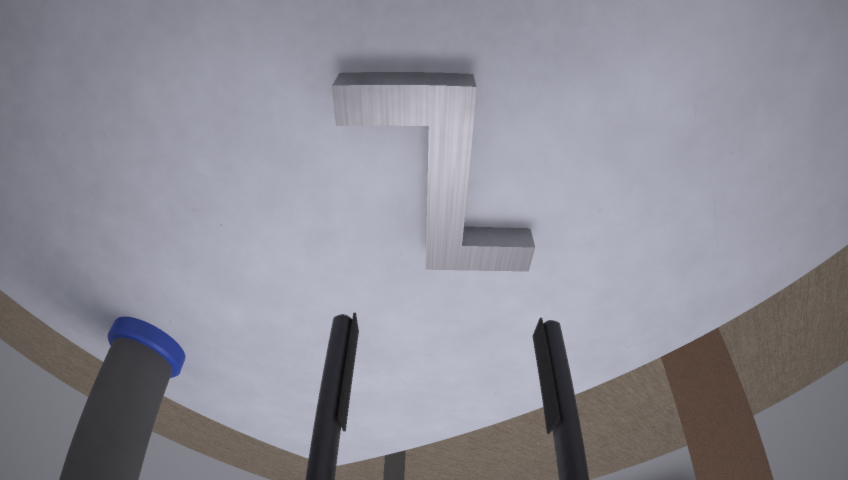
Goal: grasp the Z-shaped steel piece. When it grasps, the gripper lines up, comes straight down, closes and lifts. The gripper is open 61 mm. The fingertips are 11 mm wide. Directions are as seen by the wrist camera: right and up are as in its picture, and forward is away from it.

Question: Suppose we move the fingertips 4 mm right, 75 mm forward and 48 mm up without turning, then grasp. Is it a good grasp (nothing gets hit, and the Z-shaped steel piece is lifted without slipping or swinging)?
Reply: No

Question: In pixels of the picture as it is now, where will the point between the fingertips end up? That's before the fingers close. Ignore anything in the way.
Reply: [448, 203]

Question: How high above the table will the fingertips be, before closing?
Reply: 22 mm

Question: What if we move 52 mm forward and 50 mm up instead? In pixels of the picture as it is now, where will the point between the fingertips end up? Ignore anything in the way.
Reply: [441, 194]

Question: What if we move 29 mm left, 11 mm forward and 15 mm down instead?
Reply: [367, 359]

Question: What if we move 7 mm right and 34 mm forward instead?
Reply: [460, 309]

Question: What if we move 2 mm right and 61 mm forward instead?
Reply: [445, 299]

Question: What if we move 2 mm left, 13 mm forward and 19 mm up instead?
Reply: [440, 268]

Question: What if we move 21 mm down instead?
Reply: [447, 384]

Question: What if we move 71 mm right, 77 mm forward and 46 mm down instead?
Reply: [565, 373]

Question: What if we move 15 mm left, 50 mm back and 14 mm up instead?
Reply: [392, 310]
